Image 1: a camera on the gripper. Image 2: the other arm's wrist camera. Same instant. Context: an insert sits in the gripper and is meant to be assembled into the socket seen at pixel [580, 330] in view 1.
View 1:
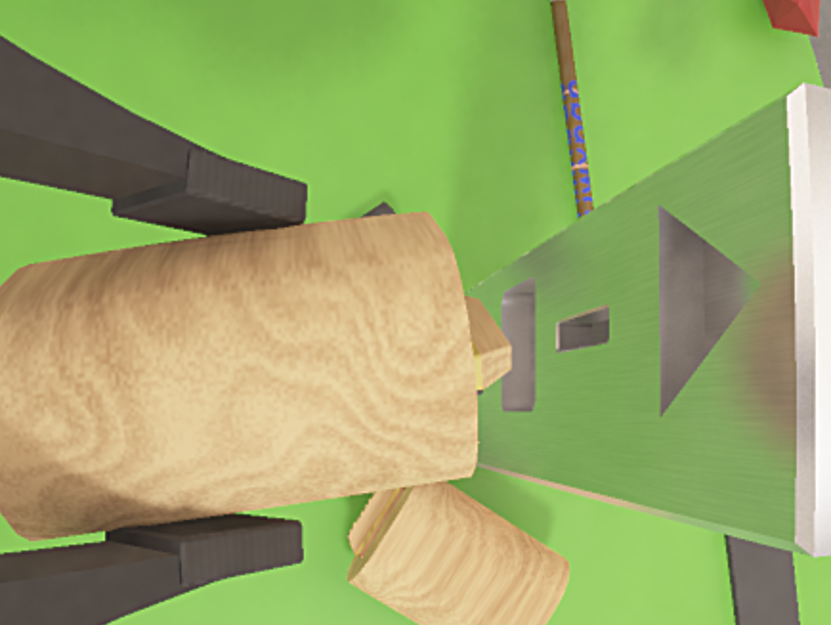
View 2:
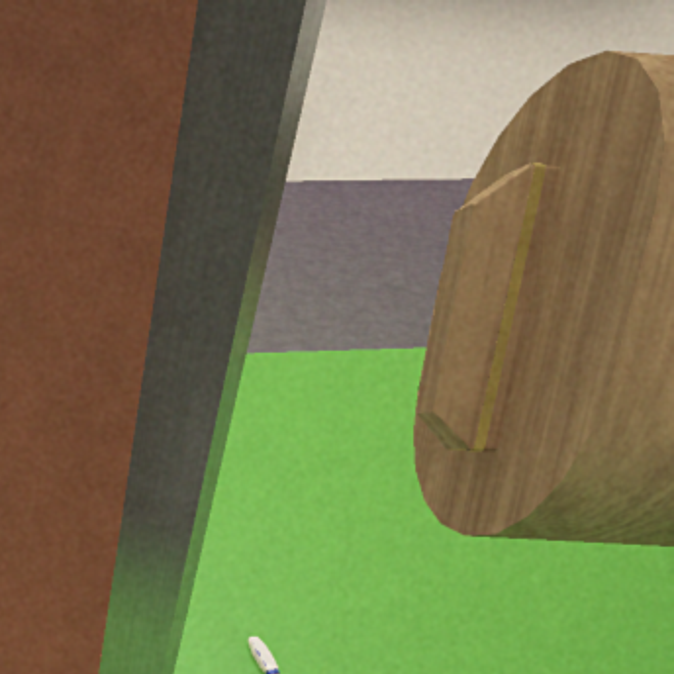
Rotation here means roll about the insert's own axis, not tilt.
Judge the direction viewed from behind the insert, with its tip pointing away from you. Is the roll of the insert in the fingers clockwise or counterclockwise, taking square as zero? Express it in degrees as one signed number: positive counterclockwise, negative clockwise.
-26
